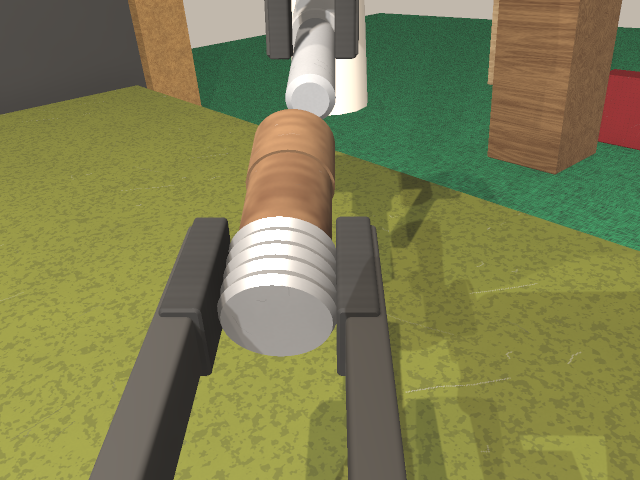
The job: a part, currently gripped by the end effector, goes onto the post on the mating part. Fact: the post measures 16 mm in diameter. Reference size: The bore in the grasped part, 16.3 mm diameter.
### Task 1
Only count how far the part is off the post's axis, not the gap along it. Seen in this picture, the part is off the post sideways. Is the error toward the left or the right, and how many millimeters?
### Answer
Toward the left, 3.2 mm
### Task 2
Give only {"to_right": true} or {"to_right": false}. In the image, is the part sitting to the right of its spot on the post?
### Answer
{"to_right": false}
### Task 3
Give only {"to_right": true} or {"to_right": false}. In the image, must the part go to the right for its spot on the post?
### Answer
{"to_right": true}
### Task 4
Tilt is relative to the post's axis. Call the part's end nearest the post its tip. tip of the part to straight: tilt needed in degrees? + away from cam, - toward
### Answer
+7°
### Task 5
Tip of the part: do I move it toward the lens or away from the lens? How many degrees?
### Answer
Away from the lens, 7°
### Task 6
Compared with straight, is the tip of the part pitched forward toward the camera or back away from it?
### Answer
The tip is pitched forward toward the camera.
